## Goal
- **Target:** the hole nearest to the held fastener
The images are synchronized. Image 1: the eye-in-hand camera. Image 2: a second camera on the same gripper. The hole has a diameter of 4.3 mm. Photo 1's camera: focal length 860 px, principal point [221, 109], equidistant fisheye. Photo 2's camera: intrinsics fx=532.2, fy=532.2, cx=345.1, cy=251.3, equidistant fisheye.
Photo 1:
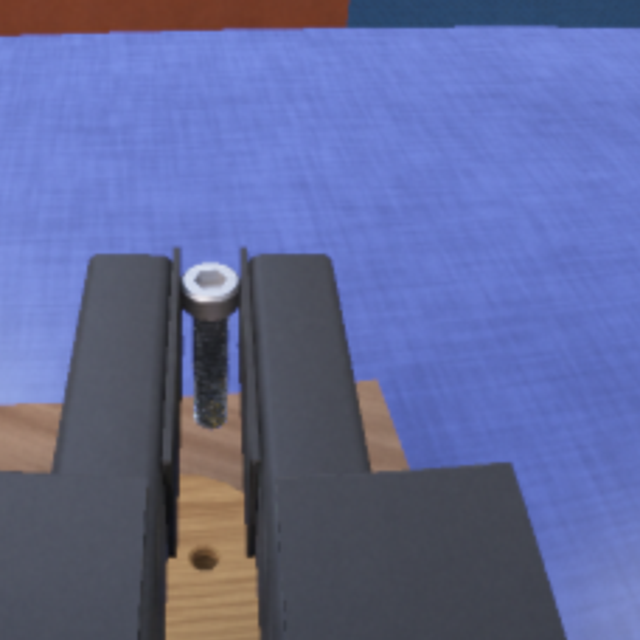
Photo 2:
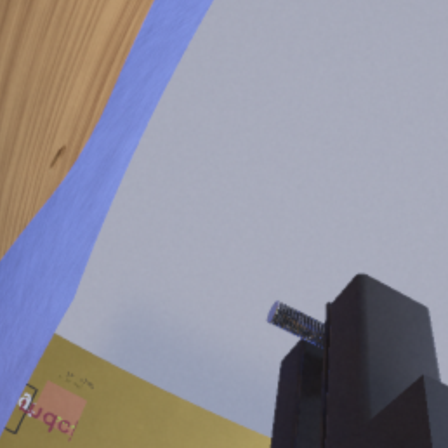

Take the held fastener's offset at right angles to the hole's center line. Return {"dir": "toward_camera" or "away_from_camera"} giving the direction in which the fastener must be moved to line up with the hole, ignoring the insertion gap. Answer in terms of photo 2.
{"dir": "away_from_camera"}
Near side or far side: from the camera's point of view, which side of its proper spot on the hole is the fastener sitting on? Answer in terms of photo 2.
Near side
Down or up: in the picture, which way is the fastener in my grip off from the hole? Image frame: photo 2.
down
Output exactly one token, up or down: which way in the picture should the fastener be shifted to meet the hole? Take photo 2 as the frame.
up
